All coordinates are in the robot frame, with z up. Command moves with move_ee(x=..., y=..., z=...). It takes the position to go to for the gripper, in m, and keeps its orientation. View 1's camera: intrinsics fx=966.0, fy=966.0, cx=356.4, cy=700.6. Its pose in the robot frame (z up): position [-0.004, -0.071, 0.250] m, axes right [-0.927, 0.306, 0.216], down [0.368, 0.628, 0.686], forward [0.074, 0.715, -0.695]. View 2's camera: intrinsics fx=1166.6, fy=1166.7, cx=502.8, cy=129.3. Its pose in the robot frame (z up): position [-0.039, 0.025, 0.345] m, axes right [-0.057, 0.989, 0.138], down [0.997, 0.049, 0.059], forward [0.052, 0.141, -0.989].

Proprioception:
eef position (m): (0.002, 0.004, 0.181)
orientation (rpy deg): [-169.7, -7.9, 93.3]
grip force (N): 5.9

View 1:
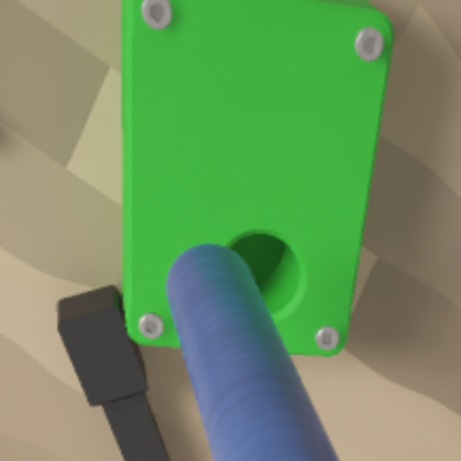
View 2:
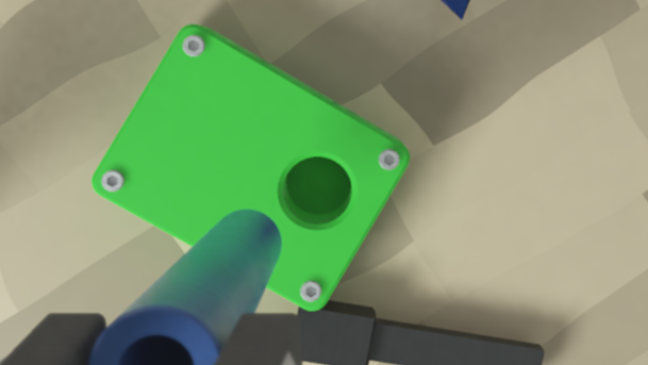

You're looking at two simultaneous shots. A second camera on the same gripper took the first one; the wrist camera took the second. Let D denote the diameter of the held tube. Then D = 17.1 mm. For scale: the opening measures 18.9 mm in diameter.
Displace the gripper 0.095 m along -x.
move_ee(x=-0.093, y=0.004, z=0.181)
